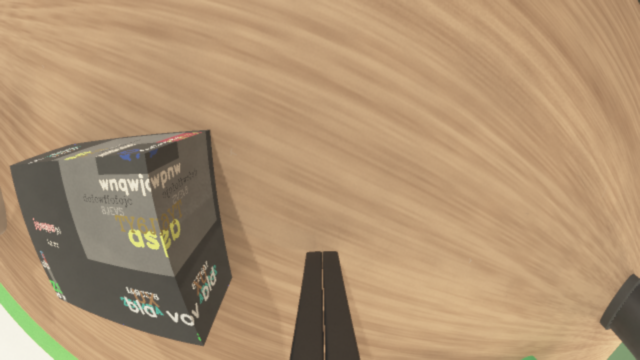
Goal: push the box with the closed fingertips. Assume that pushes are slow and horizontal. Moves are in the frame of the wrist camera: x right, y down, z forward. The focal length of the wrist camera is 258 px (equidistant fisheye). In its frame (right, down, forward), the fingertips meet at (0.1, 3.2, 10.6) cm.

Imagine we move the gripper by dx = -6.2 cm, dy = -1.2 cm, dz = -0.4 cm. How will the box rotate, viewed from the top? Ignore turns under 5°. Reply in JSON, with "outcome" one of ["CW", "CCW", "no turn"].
{"outcome": "no turn"}
